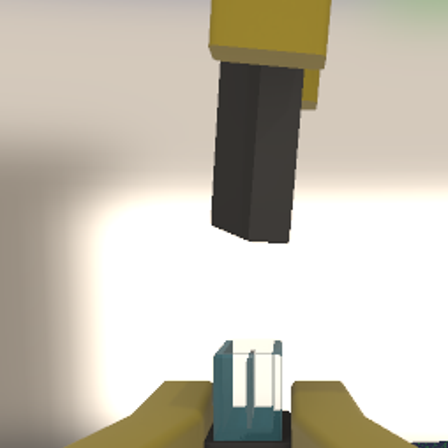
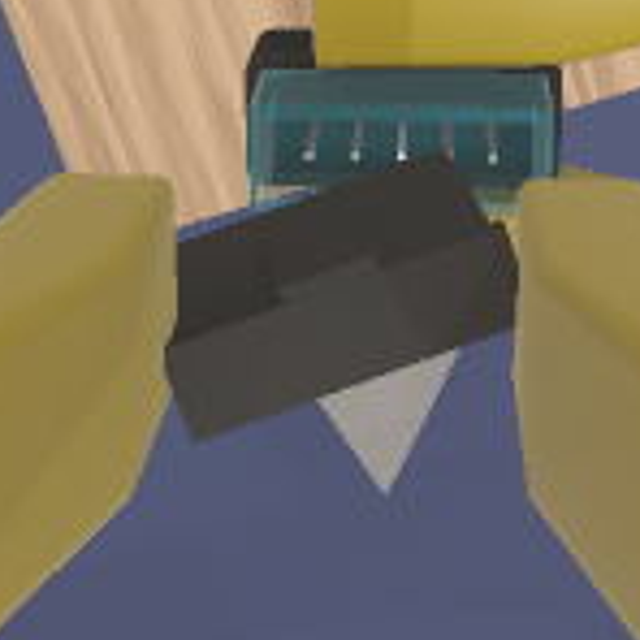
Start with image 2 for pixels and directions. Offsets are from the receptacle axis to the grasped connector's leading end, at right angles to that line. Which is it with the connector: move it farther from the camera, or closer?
Move it closer to the camera, 1.4 mm.

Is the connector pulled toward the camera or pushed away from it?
pushed

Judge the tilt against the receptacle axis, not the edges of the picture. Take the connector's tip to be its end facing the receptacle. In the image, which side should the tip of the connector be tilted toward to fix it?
Right

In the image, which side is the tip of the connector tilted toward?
Left

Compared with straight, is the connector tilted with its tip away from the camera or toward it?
It's tilted with its tip away from the camera.

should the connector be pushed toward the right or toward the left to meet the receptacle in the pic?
toward the right

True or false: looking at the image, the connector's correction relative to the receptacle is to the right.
True

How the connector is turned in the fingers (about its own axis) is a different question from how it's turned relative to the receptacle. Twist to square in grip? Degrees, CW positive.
+19.4°

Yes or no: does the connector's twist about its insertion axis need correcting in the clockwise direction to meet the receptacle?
Yes

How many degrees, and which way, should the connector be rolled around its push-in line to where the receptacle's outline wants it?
19.1° clockwise.
